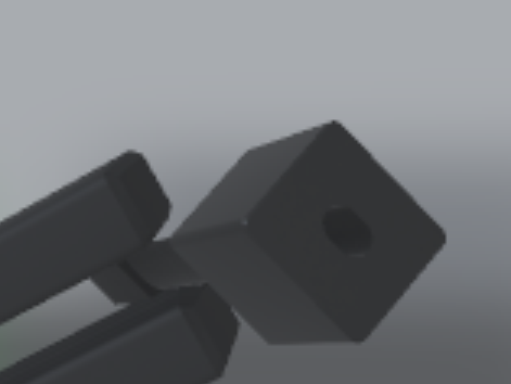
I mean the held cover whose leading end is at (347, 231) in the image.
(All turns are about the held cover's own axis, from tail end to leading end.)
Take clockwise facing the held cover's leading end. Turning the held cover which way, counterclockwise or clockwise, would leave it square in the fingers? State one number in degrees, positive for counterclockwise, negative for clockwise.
-15.5
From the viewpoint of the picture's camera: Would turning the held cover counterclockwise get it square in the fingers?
No
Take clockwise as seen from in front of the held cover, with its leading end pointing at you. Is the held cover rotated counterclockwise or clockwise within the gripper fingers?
Counterclockwise
